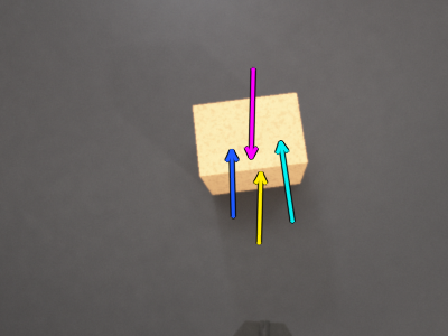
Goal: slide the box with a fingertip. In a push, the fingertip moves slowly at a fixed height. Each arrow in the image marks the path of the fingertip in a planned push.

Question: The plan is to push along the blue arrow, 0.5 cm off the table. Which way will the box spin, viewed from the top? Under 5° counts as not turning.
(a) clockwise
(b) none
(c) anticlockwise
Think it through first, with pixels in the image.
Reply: The push goes from (233, 216) to (231, 151).
In the image, it goes mostly up.
The center of mass is at (251, 147). Projected to the push's height, it's at (252, 157).
The push's line passes left of the center of mass.
Pushing up, left of the center of mass, turns it clockwise.
Answer: a
